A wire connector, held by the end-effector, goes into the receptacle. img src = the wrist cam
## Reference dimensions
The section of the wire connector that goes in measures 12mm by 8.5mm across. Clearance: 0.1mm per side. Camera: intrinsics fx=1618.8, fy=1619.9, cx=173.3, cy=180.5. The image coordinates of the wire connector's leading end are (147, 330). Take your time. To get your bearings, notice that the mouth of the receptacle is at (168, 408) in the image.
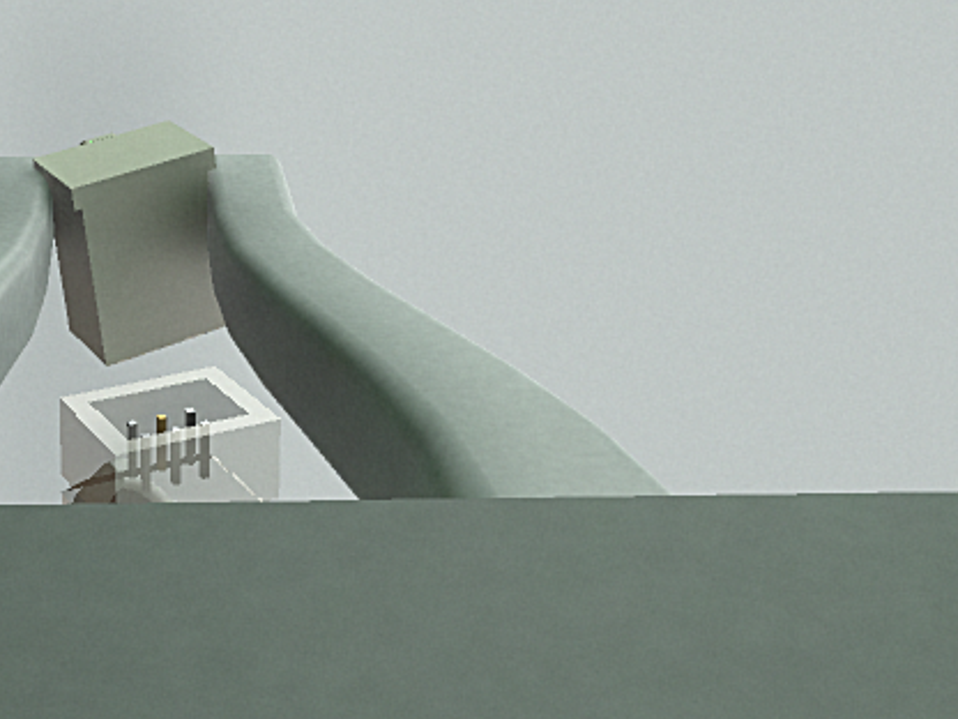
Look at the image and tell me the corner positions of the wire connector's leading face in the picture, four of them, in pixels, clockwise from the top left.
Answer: (69, 332), (185, 295), (226, 328), (106, 368)

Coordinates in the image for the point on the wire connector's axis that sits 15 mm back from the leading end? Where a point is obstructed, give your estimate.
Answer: (126, 179)

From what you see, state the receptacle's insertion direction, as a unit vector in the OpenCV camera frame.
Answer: [0.00, 0.95, 0.30]

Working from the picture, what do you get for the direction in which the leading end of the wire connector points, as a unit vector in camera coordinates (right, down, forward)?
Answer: [0.12, 0.92, 0.38]

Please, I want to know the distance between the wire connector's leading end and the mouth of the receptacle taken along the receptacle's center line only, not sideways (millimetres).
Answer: 7.2 mm

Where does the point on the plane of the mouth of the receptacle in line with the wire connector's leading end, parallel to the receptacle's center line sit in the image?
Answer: (147, 401)

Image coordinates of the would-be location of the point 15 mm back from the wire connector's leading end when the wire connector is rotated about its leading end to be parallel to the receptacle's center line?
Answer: (146, 174)

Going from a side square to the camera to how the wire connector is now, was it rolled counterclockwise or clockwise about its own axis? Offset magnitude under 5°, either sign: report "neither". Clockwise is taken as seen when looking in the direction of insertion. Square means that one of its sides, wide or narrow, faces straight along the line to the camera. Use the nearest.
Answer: Counterclockwise

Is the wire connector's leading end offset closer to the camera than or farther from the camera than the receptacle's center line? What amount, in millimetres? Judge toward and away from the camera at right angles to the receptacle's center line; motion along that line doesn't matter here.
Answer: Farther, 1.3 mm

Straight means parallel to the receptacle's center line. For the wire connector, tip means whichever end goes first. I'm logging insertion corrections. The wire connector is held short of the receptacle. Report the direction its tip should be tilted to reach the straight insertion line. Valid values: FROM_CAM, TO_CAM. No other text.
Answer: TO_CAM

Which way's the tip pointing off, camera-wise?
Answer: Away from the camera.

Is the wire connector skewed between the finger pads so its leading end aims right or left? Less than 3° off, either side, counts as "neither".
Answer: Right

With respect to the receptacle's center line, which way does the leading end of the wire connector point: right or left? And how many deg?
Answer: Right, 7°

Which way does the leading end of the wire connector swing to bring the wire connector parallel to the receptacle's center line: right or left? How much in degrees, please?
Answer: Left, 7°

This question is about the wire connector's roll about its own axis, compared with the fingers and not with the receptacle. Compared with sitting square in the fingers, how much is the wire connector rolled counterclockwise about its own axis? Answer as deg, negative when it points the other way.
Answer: 24

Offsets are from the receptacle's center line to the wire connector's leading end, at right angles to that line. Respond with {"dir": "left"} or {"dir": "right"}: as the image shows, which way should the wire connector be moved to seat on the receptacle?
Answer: {"dir": "right"}

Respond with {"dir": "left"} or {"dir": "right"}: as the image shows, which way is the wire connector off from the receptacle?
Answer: {"dir": "left"}
